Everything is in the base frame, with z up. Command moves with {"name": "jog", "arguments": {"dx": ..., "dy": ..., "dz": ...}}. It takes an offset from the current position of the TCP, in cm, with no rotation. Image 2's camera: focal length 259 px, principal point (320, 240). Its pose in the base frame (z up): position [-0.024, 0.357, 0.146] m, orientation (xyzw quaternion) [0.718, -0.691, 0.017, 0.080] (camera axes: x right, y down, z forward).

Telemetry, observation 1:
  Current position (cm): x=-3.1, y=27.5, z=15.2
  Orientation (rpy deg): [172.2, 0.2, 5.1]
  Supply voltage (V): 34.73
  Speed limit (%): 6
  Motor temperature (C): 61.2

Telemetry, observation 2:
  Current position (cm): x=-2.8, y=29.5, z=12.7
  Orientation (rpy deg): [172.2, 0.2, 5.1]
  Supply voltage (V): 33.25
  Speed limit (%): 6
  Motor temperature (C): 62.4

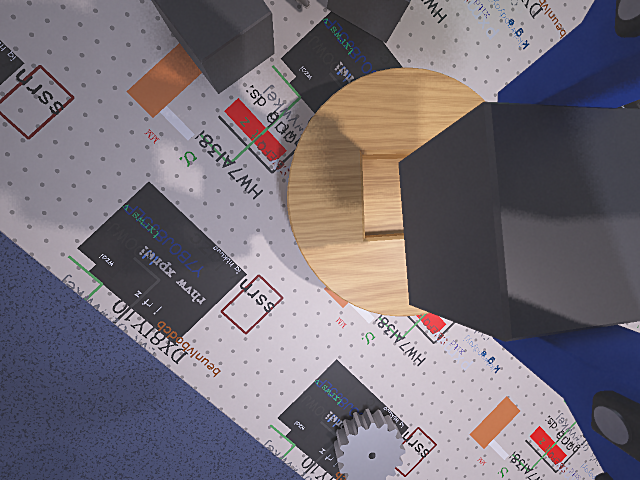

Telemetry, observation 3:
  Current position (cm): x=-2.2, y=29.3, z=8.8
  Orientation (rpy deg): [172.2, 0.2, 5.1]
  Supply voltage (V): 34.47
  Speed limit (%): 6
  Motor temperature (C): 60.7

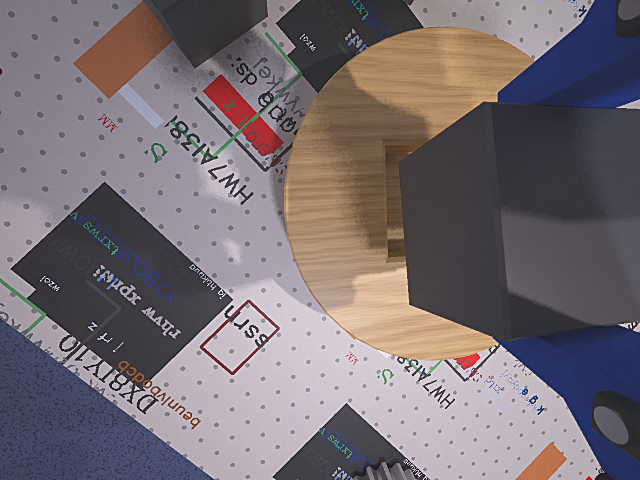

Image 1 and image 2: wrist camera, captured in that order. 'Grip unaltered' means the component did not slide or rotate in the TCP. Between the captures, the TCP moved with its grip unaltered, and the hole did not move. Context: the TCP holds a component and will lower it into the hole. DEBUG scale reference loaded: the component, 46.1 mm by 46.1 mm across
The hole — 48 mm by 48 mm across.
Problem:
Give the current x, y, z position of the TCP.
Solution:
x=-2.2, y=29.3, z=8.8
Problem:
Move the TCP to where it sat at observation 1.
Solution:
{"name": "jog", "arguments": {"dx": -0.9, "dy": -1.8, "dz": 6.4}}
